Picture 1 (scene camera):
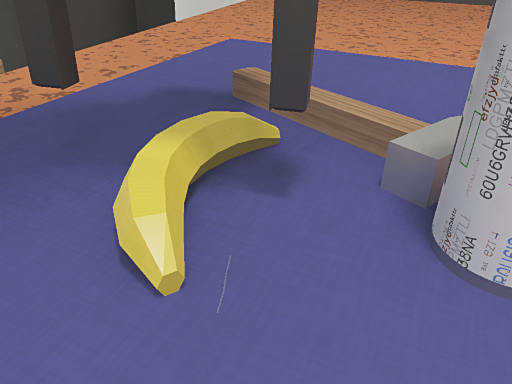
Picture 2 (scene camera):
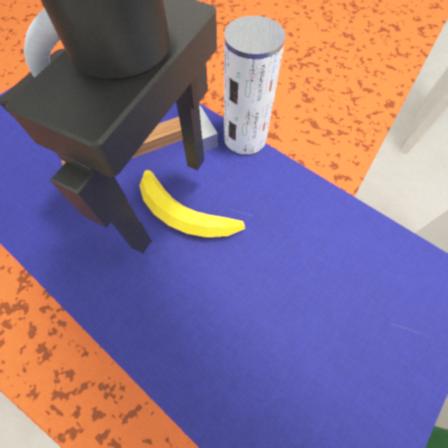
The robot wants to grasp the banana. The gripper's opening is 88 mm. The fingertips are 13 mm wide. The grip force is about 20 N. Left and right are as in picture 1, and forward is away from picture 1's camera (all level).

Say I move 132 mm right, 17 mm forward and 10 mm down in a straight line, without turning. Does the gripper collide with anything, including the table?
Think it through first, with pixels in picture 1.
Path of the gripper's tip: [167, 95] to [460, 113]
Height above the table: 42 mm to 32 mm
Nothing is in the way.
Answer: No.
